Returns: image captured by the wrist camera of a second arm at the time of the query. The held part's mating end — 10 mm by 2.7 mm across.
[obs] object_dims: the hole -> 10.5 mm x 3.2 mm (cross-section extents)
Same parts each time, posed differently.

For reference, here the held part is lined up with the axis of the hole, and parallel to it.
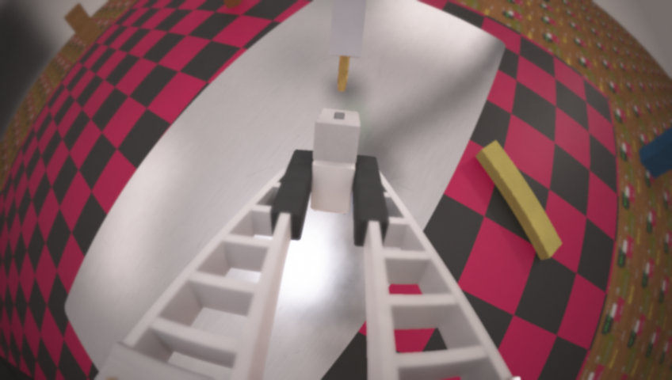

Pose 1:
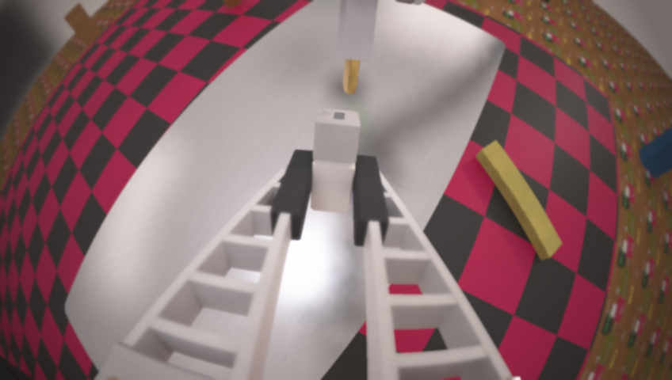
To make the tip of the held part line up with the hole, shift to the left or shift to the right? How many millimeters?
2.1 mm left
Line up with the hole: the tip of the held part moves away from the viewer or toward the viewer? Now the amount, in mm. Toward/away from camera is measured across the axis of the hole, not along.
2.7 mm toward

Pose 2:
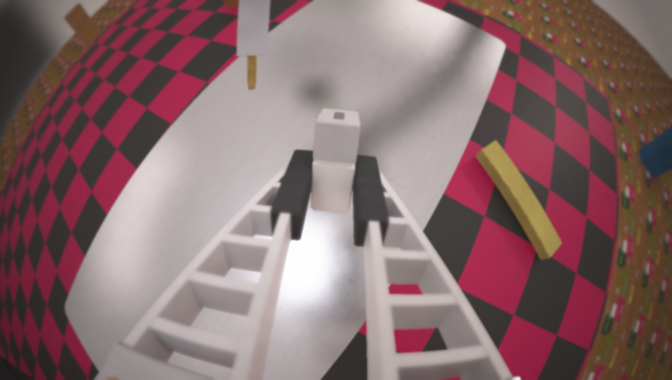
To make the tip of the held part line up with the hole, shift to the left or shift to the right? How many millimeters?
26.6 mm right
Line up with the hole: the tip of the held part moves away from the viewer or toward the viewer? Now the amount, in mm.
4.3 mm toward

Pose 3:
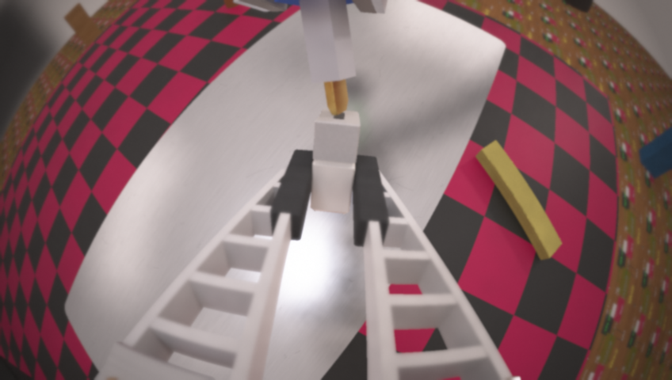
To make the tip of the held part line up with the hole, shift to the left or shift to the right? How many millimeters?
0.0 mm
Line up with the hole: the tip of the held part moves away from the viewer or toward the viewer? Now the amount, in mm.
0.1 mm away

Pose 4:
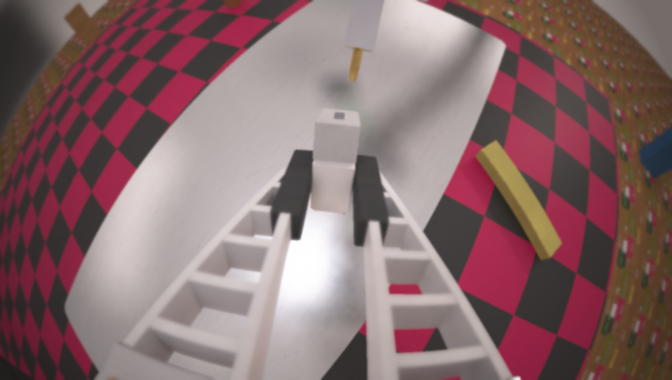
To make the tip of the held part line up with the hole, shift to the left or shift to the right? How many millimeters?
2.7 mm left
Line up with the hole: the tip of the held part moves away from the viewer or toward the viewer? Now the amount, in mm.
5.0 mm toward
